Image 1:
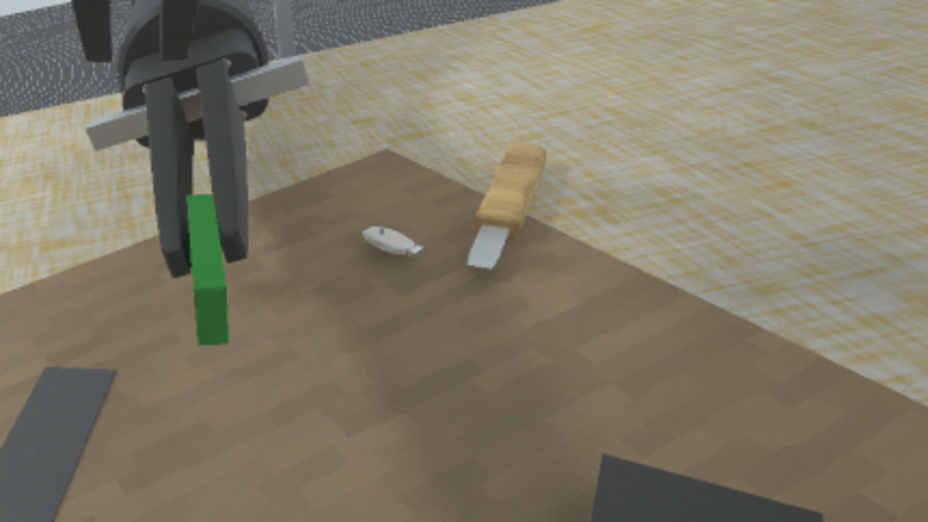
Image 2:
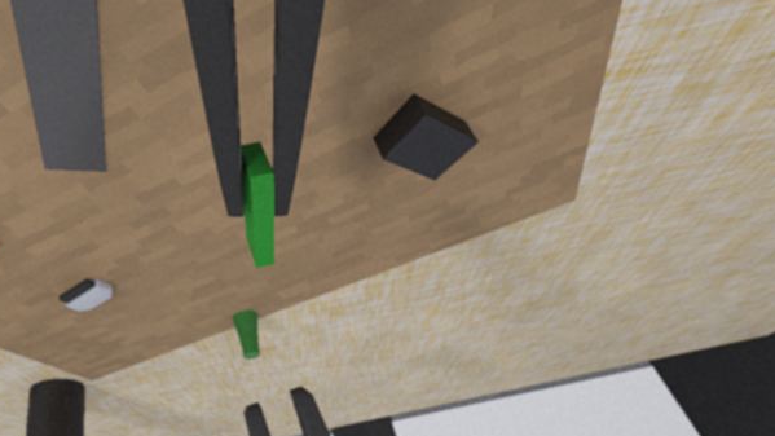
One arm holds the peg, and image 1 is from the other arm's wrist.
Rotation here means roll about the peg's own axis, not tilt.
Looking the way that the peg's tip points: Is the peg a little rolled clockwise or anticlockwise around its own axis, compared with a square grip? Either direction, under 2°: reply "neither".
Anticlockwise

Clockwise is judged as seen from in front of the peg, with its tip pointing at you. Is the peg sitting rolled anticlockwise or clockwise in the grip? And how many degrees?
14° clockwise

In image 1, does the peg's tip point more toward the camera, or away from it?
Toward
